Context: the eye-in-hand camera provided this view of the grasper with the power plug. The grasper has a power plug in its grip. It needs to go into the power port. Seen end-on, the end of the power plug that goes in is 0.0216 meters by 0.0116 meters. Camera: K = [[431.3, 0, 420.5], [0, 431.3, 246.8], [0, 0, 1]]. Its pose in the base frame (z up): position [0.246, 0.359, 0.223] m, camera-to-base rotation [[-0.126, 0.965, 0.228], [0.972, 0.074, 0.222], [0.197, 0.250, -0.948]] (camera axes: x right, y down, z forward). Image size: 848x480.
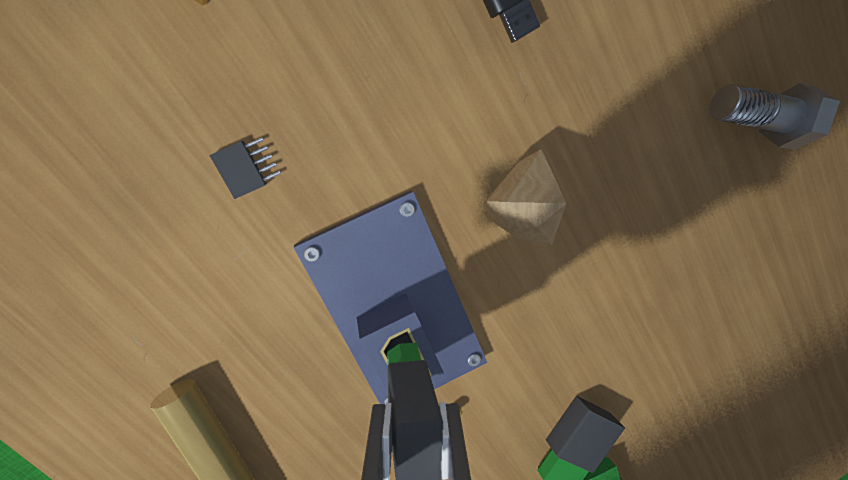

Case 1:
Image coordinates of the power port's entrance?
(404, 359)

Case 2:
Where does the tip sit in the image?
(402, 366)

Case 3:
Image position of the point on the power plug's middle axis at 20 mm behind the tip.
(408, 400)

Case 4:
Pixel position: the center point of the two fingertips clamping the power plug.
(415, 421)

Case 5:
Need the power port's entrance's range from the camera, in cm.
18.1 cm

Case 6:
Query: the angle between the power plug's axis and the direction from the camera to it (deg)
36

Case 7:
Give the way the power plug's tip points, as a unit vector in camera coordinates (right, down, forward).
[-0.16, -0.34, 0.93]

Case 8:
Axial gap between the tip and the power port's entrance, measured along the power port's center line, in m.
0.0030 m

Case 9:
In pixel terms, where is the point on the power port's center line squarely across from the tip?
(405, 363)

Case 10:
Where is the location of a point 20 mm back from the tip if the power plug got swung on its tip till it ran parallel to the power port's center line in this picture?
(410, 395)

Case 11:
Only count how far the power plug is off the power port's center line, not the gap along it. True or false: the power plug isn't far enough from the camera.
False

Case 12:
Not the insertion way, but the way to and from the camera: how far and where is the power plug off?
0.8 mm too far from the camera

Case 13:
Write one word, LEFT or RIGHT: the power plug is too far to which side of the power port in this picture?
LEFT

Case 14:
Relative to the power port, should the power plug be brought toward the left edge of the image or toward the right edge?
It should be brought toward the right edge.

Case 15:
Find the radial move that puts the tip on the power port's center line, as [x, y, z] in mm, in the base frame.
[-1.4, 1.4, 0.0]

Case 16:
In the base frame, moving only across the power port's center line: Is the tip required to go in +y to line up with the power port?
yes

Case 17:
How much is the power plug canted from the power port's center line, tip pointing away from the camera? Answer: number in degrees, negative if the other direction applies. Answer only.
-5

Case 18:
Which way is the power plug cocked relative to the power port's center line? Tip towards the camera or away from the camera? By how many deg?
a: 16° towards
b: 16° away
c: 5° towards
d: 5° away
c

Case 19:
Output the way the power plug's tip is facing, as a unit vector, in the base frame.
[-0.10, 0.03, -0.99]

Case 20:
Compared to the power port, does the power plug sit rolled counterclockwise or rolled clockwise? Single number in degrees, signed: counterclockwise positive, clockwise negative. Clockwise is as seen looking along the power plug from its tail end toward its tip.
-23

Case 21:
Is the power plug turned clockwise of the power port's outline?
Yes.

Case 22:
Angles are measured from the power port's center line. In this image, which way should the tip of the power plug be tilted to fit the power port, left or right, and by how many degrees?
Left, 4 degrees

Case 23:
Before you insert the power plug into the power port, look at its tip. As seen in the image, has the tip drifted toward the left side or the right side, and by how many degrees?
The right side, 4 degrees
